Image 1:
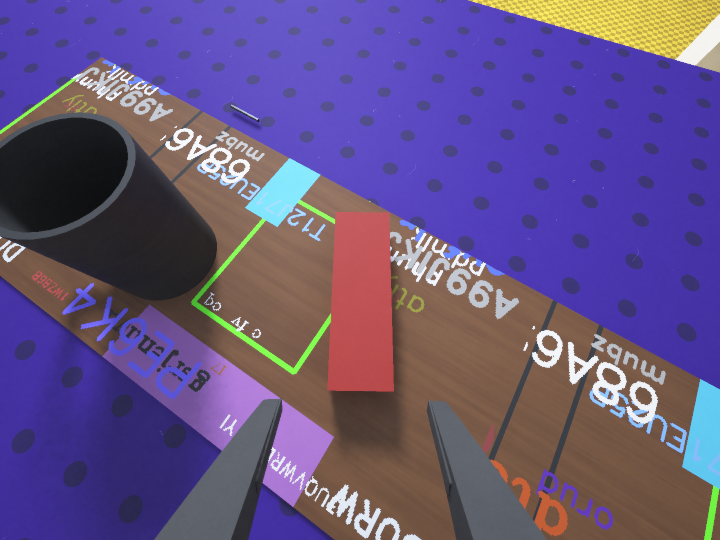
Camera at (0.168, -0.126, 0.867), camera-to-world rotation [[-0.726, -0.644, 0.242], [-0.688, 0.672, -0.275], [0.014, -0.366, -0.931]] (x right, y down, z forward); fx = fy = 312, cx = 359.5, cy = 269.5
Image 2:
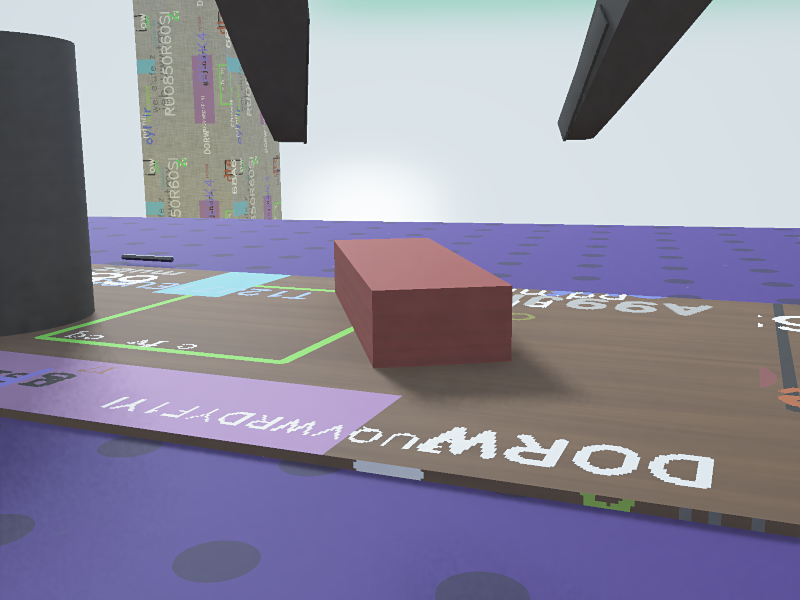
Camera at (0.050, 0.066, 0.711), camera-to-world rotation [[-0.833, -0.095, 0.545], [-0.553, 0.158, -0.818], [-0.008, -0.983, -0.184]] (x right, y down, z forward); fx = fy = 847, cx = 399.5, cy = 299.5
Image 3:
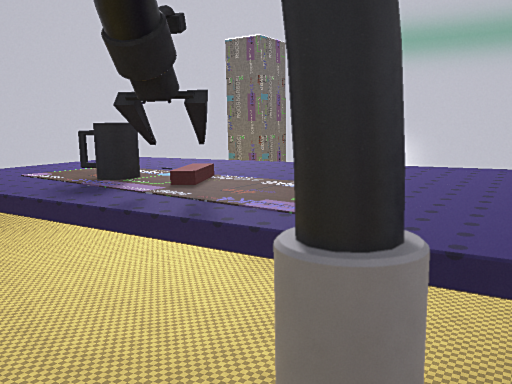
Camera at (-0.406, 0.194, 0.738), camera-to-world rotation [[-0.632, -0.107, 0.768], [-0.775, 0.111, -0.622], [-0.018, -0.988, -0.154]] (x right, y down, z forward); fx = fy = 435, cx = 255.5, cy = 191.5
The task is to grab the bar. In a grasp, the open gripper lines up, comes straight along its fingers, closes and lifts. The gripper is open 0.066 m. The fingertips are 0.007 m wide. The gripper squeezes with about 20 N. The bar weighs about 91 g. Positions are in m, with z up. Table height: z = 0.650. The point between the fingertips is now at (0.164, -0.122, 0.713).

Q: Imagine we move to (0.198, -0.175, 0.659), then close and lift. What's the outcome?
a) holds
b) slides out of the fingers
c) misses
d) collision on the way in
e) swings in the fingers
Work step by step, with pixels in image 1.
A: Open fingertips: (325, 303) and (421, 304)
Their height above the table: 0.009 m
Way in: clear.
The fingers overlap it by 0.021 m from their tips.
Width at the pads: 0.038 m
Once gripped, the pads press on it head-on.
Weight: about 91 g
Center of mass: (361, 296)
The pads can hold that.
Answer: a

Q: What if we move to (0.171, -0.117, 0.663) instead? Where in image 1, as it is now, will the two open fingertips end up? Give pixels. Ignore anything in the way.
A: (286, 398) and (396, 399)

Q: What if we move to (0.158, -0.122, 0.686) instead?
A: (301, 411) and (426, 412)
